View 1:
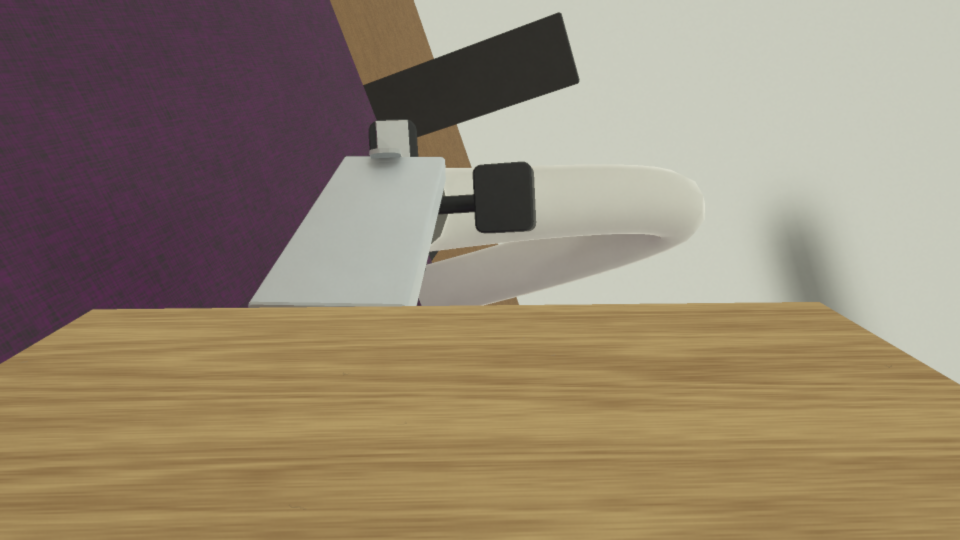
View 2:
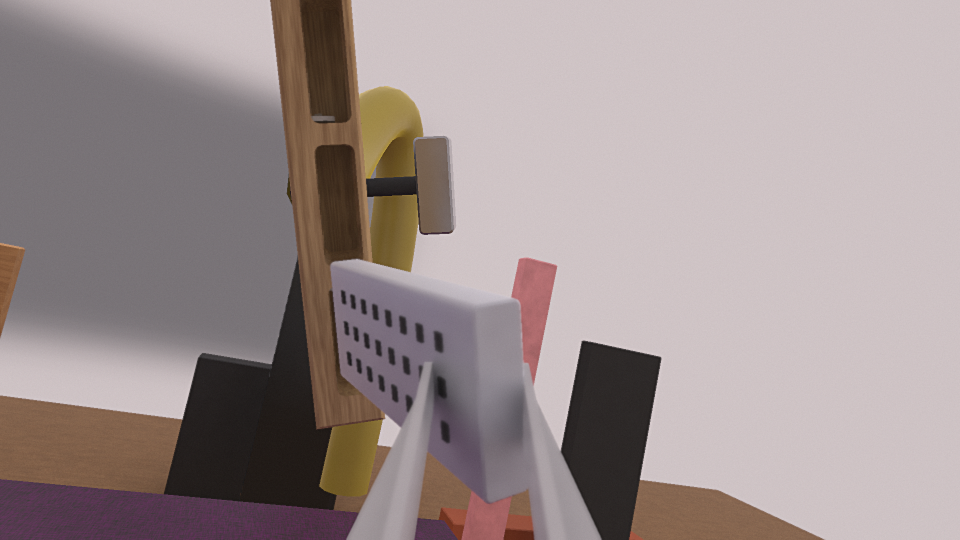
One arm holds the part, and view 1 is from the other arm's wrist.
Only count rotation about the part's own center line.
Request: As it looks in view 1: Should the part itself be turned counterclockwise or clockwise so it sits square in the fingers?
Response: counterclockwise
